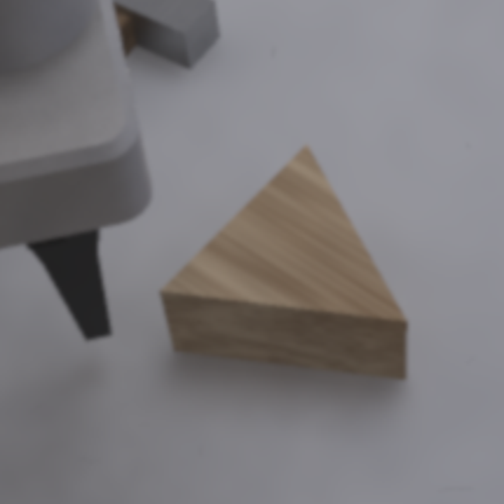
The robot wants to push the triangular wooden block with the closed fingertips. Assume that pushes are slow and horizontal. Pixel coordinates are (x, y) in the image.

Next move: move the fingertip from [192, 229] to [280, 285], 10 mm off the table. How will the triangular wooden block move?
It slides along with almost no turn.
